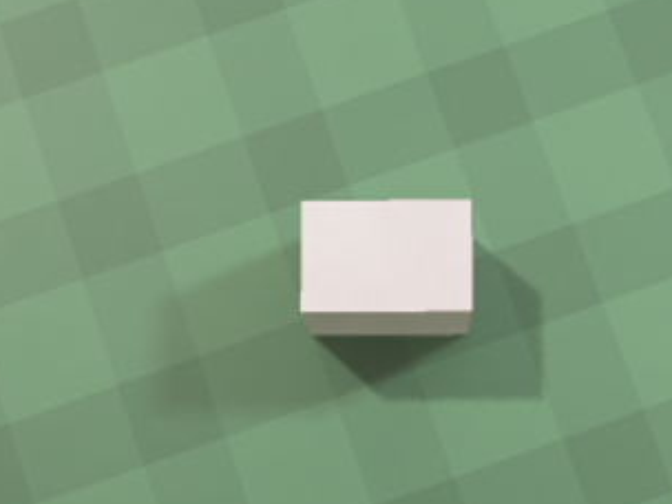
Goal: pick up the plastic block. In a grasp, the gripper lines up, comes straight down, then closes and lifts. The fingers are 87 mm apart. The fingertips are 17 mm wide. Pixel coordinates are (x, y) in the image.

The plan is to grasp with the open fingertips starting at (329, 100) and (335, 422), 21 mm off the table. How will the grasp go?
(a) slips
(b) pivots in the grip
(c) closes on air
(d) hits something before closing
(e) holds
e
